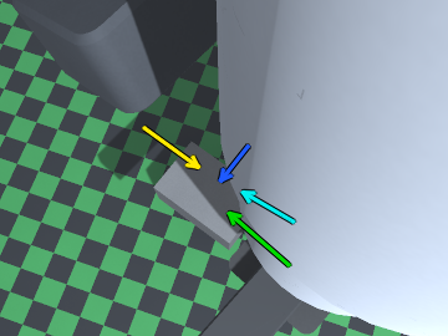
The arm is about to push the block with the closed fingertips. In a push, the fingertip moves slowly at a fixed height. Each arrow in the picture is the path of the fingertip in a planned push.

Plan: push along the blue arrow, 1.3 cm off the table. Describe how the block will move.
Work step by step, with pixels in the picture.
The push goes from [248, 146] to [221, 180].
In the picture, it goes mostly down.
The center of mass is at [210, 196].
The push's line passes through the center of mass.
Pushing down, through the center of mass, slides it with almost no turn.
Answer: It slides along with almost no turn.
